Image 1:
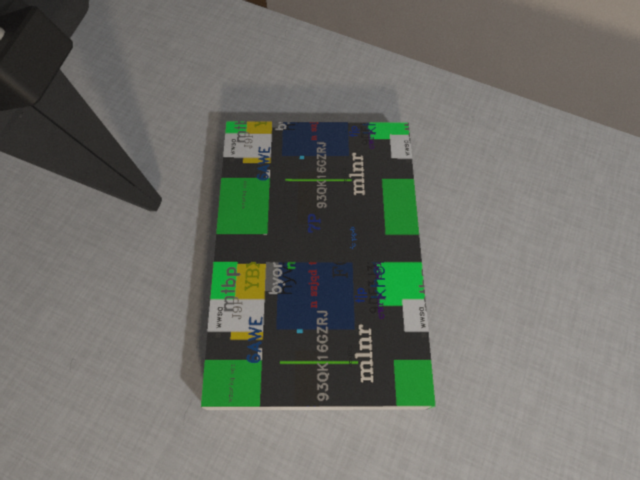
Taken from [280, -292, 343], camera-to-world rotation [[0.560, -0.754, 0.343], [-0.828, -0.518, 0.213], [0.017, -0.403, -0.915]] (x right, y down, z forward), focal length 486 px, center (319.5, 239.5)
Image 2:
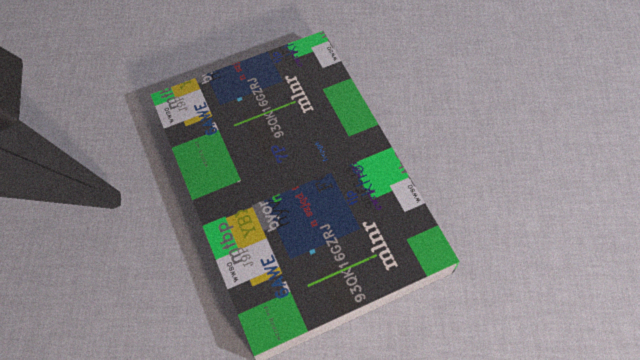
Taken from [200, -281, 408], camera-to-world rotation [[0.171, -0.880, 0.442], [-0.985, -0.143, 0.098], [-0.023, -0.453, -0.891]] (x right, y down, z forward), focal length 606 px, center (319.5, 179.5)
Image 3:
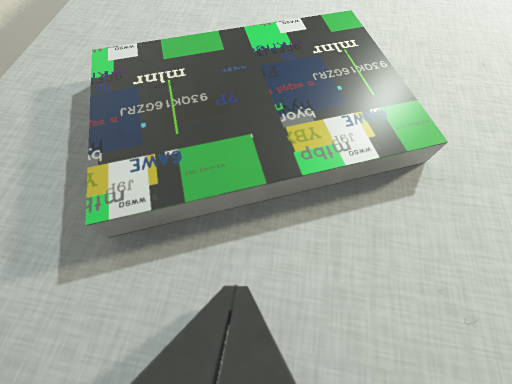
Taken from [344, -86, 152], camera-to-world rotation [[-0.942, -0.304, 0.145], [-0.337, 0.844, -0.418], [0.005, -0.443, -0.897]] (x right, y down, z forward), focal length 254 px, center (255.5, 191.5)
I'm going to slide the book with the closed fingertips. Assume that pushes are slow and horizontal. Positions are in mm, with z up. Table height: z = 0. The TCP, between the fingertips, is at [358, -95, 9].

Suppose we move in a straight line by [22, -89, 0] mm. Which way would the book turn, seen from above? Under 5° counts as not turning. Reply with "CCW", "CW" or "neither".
neither

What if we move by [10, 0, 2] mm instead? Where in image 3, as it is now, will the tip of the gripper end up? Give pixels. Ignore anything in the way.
[217, 283]

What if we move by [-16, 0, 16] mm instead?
[267, 300]
